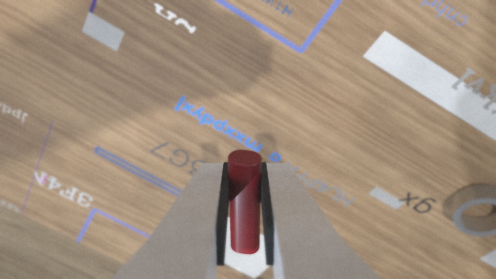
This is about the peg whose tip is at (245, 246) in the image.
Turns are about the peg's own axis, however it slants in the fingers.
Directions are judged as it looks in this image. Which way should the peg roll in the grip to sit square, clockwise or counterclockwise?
Counterclockwise
